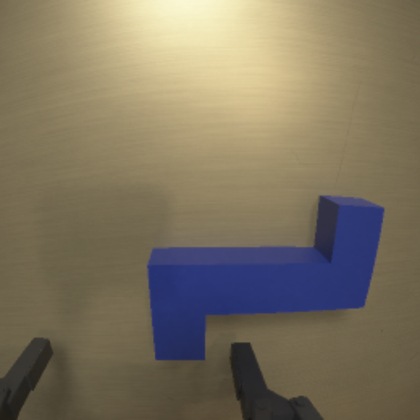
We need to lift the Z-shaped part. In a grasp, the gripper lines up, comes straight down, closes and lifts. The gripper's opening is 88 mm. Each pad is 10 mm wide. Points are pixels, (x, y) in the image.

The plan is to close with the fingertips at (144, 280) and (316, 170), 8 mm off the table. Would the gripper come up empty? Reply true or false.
true
